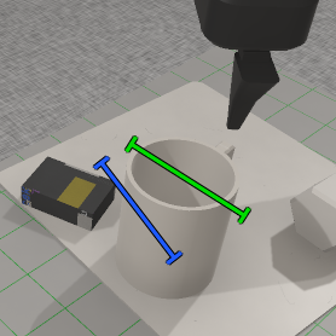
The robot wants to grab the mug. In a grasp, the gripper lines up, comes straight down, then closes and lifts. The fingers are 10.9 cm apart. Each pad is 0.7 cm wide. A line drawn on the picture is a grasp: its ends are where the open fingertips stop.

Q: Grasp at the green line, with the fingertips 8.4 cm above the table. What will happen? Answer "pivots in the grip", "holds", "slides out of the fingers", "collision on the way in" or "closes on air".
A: holds
